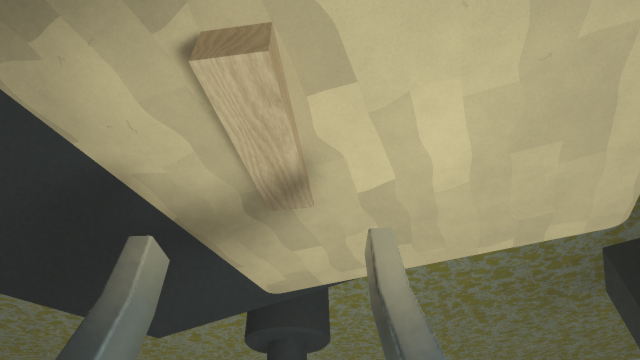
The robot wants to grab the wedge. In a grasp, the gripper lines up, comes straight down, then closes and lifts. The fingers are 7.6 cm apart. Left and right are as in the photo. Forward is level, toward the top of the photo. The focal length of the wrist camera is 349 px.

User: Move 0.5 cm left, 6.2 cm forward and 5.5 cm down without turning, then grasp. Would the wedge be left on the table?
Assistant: Yes.

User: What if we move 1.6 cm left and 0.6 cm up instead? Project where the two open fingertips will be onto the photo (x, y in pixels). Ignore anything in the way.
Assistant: (113, 265) and (324, 258)

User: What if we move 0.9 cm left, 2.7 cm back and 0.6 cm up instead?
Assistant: (159, 295) and (341, 289)

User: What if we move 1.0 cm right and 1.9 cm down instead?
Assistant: (199, 207) and (385, 201)

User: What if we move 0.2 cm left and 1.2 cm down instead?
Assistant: (163, 222) and (356, 215)

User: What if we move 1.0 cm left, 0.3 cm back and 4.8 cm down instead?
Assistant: (169, 160) and (332, 155)

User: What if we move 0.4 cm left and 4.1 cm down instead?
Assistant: (176, 167) and (346, 162)
